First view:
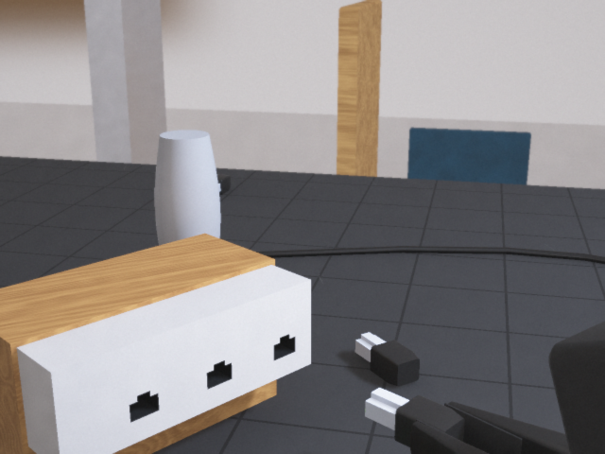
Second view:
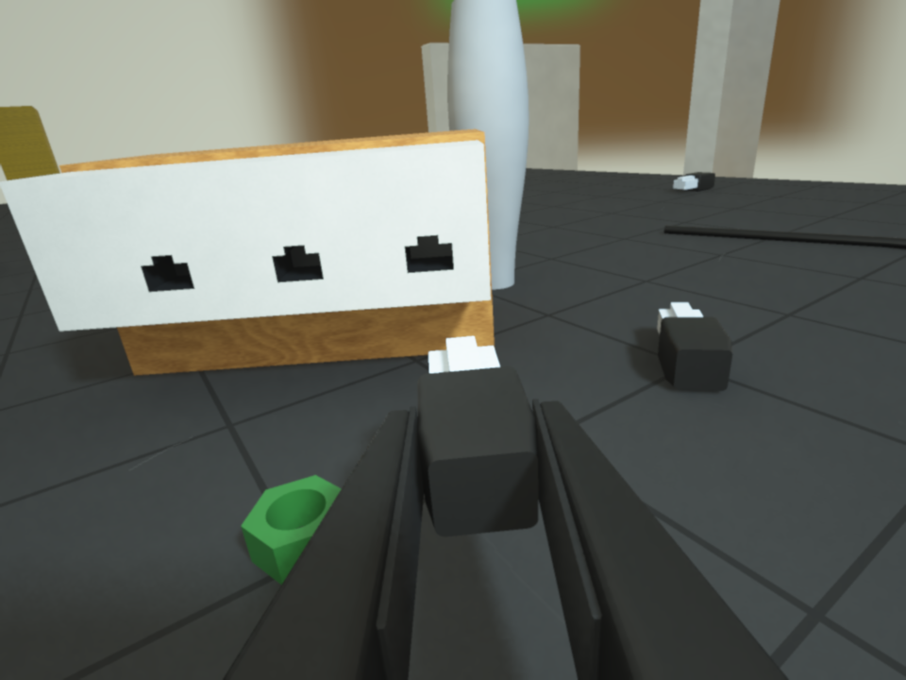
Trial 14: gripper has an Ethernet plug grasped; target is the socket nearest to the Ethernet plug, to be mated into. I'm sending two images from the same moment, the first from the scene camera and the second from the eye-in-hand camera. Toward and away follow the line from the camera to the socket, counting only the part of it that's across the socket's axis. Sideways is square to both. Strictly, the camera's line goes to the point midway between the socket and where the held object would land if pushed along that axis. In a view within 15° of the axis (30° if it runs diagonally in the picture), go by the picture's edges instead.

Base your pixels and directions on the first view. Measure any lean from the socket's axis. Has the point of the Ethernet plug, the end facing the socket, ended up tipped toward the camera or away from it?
Toward the camera
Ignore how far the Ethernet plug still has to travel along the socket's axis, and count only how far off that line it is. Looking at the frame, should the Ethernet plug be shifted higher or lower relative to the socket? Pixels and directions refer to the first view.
Higher
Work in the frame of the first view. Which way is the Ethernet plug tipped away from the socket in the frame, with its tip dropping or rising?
dropping
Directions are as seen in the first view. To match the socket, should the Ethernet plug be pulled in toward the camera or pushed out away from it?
Pulled in
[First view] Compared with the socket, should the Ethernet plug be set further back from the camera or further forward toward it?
Further forward
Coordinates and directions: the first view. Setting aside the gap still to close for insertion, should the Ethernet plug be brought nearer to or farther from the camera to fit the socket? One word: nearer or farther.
nearer
